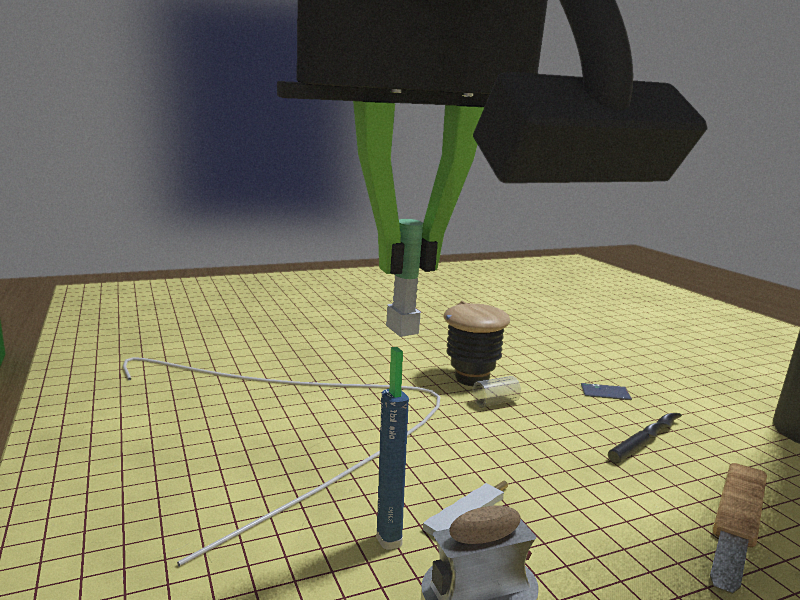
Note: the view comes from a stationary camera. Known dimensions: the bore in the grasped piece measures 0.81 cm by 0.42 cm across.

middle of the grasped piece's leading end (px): [402, 329]
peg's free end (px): [396, 349]
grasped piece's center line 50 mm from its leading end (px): [409, 233]
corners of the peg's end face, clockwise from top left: [390, 347], [397, 346], [403, 351], [396, 352]
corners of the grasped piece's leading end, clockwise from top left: [385, 325], [404, 322], [419, 334], [399, 337]
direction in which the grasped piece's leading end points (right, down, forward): [-0.07, 0.93, 0.35]
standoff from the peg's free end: 9.6 mm
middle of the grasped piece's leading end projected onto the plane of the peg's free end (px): [401, 347]
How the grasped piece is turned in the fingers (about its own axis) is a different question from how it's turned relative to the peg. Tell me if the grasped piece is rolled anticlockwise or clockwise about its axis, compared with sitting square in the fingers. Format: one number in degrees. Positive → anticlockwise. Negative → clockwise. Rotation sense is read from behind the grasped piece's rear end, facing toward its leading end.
+5
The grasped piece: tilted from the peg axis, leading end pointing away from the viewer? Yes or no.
yes
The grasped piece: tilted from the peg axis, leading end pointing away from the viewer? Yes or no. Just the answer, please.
yes
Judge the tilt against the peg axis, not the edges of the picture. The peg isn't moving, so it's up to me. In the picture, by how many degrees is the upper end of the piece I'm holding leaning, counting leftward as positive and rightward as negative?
-2°
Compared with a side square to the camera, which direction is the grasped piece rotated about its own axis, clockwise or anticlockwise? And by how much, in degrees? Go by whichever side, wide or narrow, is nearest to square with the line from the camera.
anticlockwise, 31 degrees
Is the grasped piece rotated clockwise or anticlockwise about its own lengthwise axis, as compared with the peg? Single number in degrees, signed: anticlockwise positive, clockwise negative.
+5
